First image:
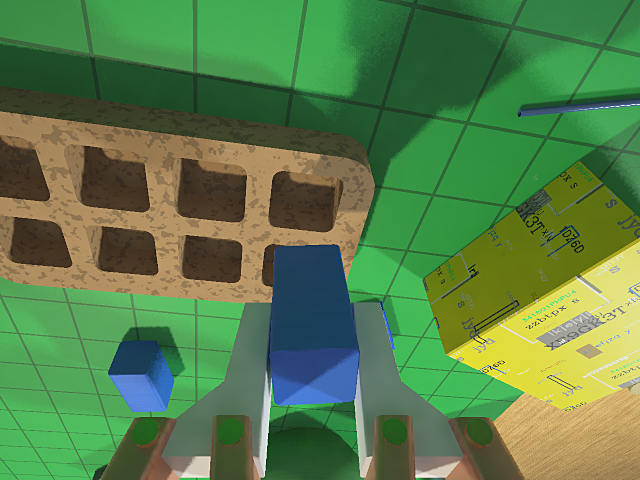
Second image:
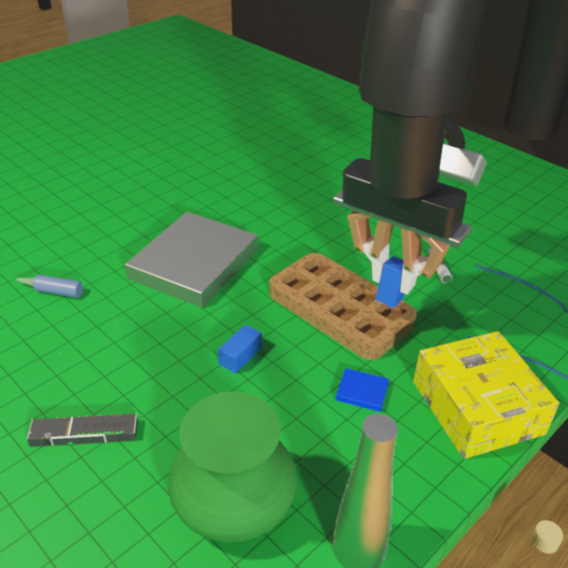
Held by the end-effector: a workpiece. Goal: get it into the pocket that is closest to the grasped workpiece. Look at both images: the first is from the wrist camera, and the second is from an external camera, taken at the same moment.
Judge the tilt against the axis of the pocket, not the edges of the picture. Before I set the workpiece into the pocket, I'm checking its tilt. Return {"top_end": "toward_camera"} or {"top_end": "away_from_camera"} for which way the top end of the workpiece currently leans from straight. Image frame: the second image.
{"top_end": "away_from_camera"}
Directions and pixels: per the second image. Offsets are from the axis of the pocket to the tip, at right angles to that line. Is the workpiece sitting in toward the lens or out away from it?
in
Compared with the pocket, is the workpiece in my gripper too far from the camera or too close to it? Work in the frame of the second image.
It's too close to the camera.
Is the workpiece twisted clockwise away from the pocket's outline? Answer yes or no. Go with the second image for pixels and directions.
No
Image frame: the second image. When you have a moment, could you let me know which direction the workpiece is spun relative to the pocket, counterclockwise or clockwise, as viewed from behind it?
Counterclockwise
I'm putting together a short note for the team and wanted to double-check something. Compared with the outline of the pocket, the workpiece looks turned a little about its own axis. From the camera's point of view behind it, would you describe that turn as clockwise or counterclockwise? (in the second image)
Counterclockwise
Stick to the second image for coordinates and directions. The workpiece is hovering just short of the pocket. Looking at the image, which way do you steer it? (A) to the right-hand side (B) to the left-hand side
A
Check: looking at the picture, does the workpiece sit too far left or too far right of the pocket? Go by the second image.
Too far left
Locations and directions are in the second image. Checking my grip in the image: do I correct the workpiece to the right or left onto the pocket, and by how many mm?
Right, 3 mm
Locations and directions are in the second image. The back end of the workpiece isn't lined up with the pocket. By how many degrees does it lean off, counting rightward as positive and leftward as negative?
+4.4°
